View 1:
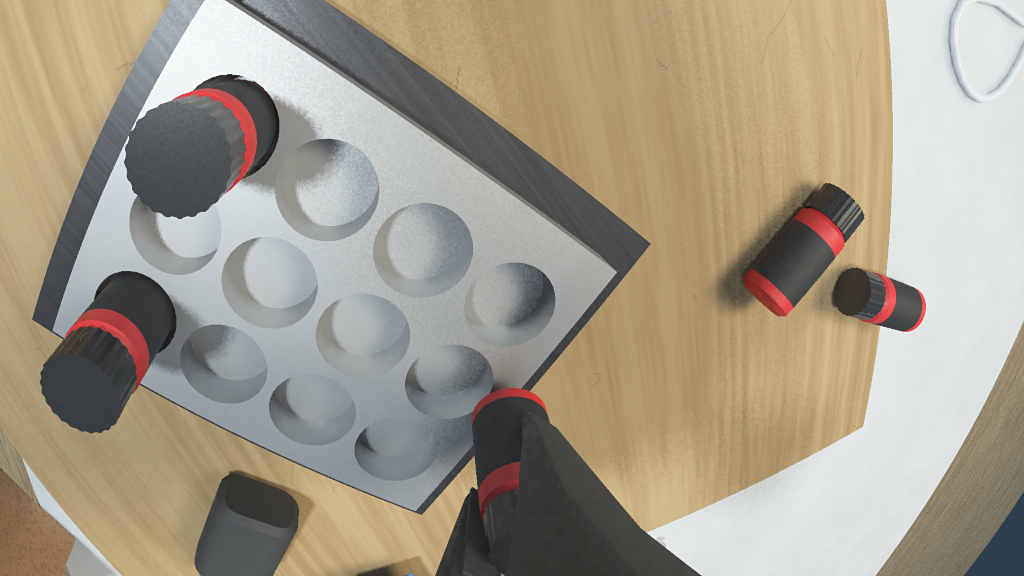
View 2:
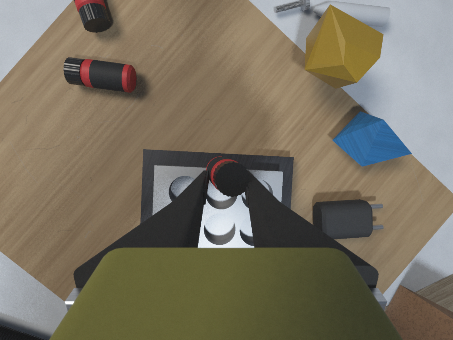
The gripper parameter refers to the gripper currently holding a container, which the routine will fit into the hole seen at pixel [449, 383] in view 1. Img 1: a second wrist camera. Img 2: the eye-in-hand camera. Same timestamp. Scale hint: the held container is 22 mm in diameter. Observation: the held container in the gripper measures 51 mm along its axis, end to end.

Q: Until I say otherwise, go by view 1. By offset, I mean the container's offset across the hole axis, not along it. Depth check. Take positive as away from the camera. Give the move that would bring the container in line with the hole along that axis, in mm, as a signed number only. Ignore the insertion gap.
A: -12.9

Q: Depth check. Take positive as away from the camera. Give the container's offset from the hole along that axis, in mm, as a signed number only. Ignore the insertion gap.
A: +12.9

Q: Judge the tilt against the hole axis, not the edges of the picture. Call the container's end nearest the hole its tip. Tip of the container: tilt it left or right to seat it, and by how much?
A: Left by 7°

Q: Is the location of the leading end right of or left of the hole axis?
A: right

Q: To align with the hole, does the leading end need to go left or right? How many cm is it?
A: 1.36 cm left
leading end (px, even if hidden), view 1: (508, 413)
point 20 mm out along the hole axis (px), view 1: (460, 425)
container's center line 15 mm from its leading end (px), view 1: (514, 448)
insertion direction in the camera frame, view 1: [-0.23, -0.41, 0.88]
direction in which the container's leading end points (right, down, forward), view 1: [-0.11, -0.46, 0.88]
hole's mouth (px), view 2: (221, 193)
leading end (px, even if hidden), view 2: (219, 170)
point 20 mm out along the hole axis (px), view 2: (222, 196)
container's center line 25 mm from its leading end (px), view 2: (225, 174)
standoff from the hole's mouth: 0.55 cm
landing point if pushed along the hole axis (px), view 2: (219, 170)
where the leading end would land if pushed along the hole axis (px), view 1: (504, 402)
